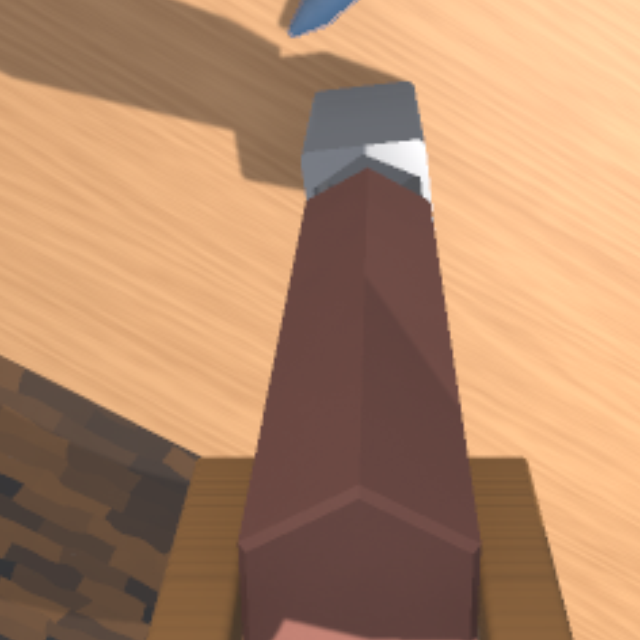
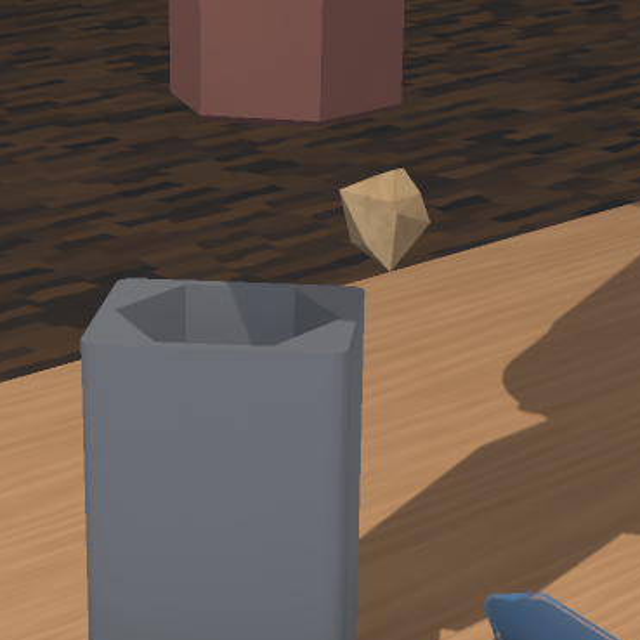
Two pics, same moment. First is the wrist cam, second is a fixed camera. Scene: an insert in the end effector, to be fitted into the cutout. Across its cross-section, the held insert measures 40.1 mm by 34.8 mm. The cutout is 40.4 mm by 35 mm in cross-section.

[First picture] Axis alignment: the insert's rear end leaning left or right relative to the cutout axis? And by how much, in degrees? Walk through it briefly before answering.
Leading end at (368, 232)
50 mm back along its center line: (365, 323)
If it were straight, that would be at (367, 323)
The difference has a component of 1.9 px left
At about 4.35 px/mm, that's 1.9 / 4.35 = 0.4 mm
Its rear end leans asin(0.4 / 50) = 0° that way
=> 0°

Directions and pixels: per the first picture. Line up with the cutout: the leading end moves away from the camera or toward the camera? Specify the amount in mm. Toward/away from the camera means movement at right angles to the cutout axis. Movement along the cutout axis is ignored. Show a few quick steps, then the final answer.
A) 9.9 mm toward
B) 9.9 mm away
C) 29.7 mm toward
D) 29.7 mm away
The first picture: leading end at (368, 232), cutout at (370, 211)
The second picture: leading end at (284, 104), cutout at (227, 314)
Let g be the gap along the axis, d the offset away from the first picture's camera, and s the offset to the right in the first picture
s ≈ -0.7 mm
In the first picture it looks 5.8 mm out along the axis: 0.4 g + 0.92 d = 5.8
In the second picture it looks 35.2 mm out along the axis: 0.96 g + 0.07 d - 0.28 s = 35.2
Solving: g = 37.2 mm, d = -9.9 mm
=> B

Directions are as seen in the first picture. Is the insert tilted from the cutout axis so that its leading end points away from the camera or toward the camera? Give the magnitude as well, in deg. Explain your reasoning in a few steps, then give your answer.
Leading end at (368, 232)
50 mm back along its center line: (365, 323)
If it were straight, that would be at (367, 323)
The difference has a component of 0.2 px toward the camera
At about 3.86 px/mm, that's 0.2 / 3.86 = 0.1 mm
Its rear end leans asin(0.1 / 50) = 0° that way
=> 0°

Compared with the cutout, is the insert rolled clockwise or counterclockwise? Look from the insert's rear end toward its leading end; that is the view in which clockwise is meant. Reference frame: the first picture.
clockwise
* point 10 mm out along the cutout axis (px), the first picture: (370, 224)
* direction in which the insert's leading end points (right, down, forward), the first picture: [0.01, -0.30, 0.96]
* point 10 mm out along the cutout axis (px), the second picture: (227, 258)
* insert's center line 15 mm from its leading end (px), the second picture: (285, 14)
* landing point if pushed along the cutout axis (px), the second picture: (281, 316)
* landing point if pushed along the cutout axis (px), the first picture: (368, 183)
